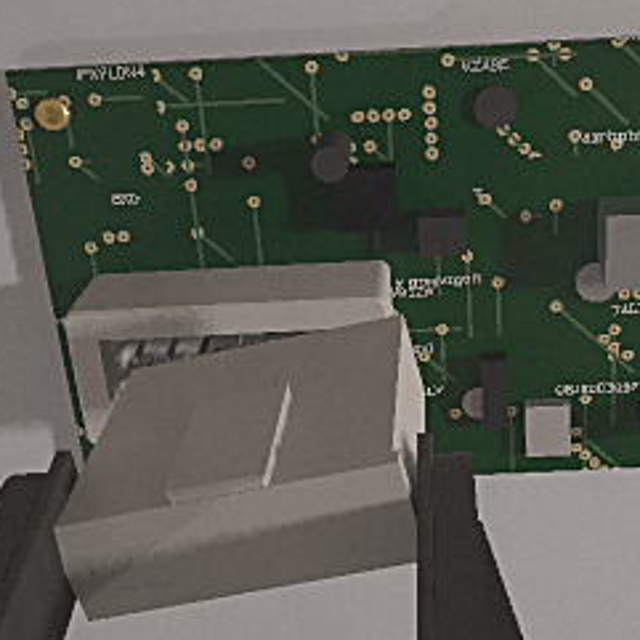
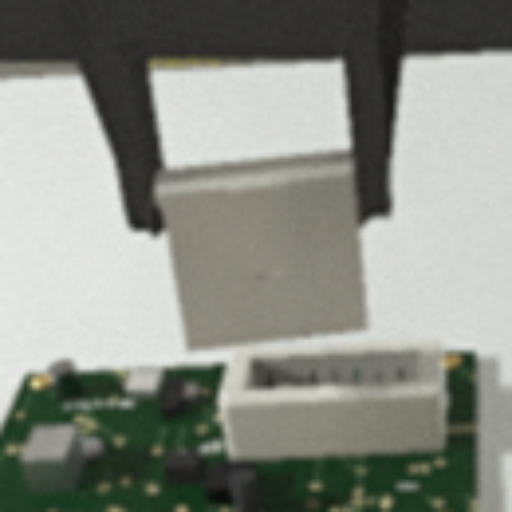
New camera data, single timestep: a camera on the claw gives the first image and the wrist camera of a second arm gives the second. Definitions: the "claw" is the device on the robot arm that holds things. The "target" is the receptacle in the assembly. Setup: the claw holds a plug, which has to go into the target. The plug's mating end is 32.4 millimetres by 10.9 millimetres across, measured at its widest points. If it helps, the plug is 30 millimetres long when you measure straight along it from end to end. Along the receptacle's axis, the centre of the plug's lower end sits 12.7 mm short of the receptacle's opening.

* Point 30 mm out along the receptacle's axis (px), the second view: x=312, y=225
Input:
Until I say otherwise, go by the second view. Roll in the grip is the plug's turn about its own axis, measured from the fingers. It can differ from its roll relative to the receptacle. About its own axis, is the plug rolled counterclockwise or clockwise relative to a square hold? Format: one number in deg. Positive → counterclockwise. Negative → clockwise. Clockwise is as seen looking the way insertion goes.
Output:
+10
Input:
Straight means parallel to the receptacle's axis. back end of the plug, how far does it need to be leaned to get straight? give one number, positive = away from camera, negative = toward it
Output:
-3°
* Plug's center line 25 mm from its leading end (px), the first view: x=245, y=512
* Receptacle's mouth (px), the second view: x=332, y=369
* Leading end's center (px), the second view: x=276, y=328
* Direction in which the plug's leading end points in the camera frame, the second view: [0.05, 0.83, 0.56]
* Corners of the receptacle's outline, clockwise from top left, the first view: x=98, y=340, x=356, y=328, x=363, y=407, x=112, y=419
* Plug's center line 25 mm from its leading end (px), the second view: x=259, y=198
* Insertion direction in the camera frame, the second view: [0.07, 0.79, 0.60]
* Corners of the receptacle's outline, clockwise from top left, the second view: x=249, y=357, x=420, y=348, x=418, y=381, x=242, y=390
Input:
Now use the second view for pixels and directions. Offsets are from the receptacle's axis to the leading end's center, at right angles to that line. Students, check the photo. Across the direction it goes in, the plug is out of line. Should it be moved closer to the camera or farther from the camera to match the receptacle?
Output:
Farther
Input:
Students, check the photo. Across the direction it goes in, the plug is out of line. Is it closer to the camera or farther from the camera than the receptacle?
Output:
Closer
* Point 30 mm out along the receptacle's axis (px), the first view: x=187, y=505
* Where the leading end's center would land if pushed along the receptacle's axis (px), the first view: x=291, y=334
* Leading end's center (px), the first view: x=279, y=380
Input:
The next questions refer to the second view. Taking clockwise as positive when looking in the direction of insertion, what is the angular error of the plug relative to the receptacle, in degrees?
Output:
-10°
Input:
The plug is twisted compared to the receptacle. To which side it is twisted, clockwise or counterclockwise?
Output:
Counterclockwise
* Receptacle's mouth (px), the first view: x=232, y=374
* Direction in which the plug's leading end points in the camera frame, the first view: [0.01, -0.45, 0.89]
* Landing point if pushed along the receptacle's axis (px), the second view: x=286, y=386
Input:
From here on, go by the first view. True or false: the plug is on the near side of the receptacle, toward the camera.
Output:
True
